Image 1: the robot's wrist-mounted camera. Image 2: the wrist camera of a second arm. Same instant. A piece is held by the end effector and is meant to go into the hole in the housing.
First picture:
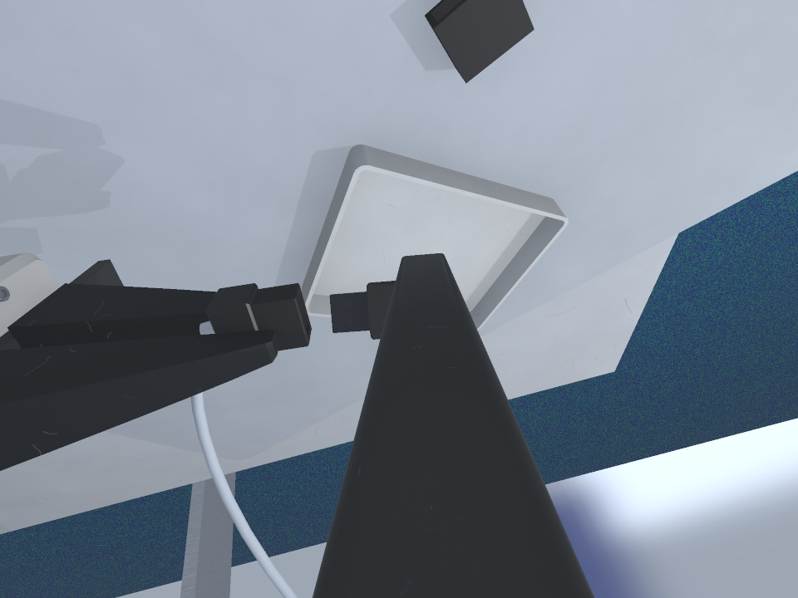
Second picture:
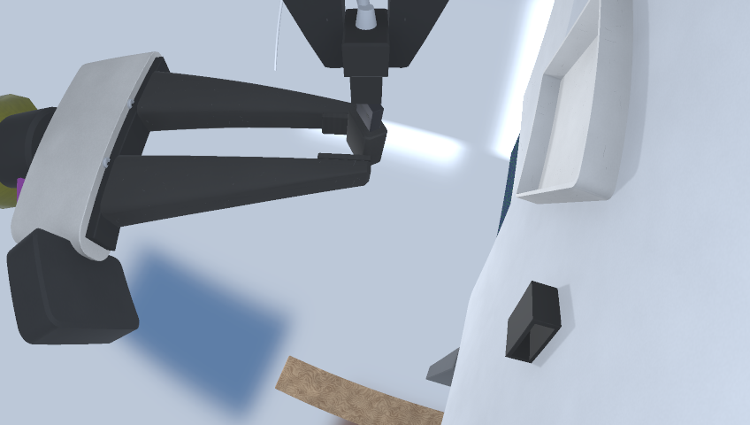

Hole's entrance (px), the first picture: (304, 314)
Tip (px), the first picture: (332, 313)
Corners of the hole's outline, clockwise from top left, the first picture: (300, 292), (309, 326), (308, 335), (298, 301)
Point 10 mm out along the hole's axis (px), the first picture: (336, 309)
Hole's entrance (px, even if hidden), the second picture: (366, 86)
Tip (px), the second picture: (371, 99)
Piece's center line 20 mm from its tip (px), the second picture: (366, 131)
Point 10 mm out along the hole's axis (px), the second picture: (366, 106)
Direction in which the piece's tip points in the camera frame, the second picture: [0.11, -0.39, -0.91]
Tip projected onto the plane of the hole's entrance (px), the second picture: (371, 82)
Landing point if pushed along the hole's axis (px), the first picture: (306, 317)
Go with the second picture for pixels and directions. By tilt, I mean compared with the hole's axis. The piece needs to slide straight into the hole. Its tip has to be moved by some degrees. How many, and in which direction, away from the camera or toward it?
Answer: 2 degrees, away from the camera.
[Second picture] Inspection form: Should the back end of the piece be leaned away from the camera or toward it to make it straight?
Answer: The back end should be leaned 2° toward the camera.
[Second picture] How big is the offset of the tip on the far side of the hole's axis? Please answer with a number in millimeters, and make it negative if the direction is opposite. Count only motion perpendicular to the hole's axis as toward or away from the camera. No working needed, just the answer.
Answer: 2.1
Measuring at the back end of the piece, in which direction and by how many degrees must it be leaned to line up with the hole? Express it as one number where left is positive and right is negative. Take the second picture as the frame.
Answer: -6°
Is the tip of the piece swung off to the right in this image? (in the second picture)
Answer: Yes.
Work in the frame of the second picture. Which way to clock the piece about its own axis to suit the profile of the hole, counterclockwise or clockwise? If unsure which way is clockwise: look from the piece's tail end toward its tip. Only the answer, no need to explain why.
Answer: Counterclockwise
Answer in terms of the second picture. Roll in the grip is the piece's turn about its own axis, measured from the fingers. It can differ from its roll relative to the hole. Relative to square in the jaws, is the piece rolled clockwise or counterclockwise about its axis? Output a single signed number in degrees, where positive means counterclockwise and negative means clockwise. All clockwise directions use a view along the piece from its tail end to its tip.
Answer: -27
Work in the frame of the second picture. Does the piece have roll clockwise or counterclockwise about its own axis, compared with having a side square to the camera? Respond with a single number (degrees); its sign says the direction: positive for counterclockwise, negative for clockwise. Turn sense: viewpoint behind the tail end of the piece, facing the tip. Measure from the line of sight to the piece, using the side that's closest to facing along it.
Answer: -34
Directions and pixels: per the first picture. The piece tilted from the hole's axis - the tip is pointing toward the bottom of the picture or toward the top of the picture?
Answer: Up
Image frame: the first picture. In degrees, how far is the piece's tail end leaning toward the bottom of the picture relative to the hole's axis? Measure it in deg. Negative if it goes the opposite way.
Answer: 4
